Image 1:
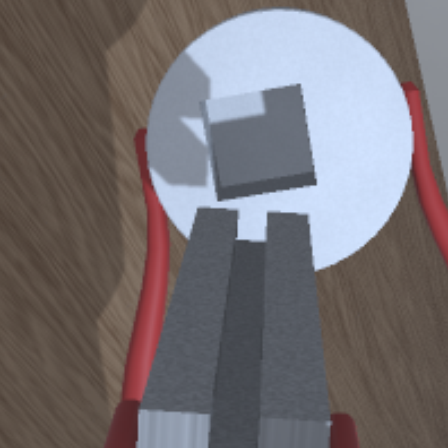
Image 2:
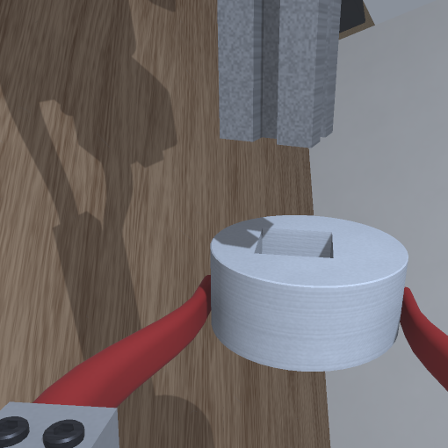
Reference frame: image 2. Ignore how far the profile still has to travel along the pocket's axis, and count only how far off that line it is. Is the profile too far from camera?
No
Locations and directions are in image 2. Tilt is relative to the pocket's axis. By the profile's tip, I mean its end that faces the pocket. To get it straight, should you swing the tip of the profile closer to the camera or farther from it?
closer
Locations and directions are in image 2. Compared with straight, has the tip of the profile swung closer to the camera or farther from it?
farther
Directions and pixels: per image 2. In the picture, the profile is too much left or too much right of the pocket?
Too much left
